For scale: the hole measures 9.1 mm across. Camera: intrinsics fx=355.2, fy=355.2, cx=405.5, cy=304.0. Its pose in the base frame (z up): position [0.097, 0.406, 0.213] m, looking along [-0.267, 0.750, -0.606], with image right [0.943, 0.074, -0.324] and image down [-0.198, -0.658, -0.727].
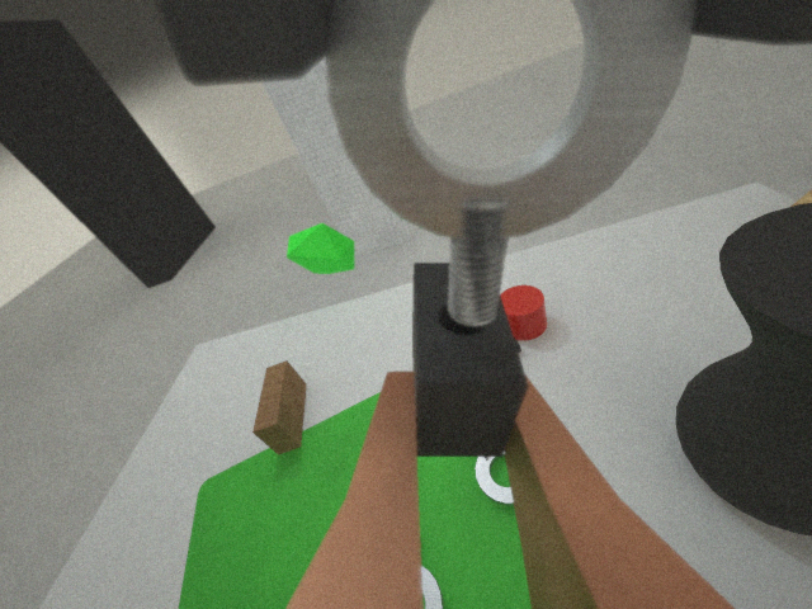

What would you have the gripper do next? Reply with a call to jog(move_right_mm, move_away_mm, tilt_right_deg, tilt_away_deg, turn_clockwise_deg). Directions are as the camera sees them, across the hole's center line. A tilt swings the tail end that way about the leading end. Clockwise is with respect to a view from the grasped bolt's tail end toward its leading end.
jog(-1.4, 3.4, 3, 0, 0)

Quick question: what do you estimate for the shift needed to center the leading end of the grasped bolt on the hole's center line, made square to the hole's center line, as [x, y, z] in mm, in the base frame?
[-0.8, 3.6, 0.3]

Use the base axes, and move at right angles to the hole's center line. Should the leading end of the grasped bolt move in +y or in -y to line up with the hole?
+y

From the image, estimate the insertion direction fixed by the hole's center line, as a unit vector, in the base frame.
[-0.32, 0.00, -0.95]

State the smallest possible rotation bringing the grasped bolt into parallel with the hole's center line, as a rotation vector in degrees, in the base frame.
[0, 3, 0]
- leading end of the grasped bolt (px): [472, 310]
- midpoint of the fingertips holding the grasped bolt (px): [497, 43]
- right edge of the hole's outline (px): [488, 321]
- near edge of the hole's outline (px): [460, 335]
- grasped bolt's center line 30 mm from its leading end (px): [491, 103]
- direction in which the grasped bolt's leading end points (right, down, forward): [0.05, 0.75, 0.66]
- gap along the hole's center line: 5 mm
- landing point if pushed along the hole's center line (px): [468, 332]
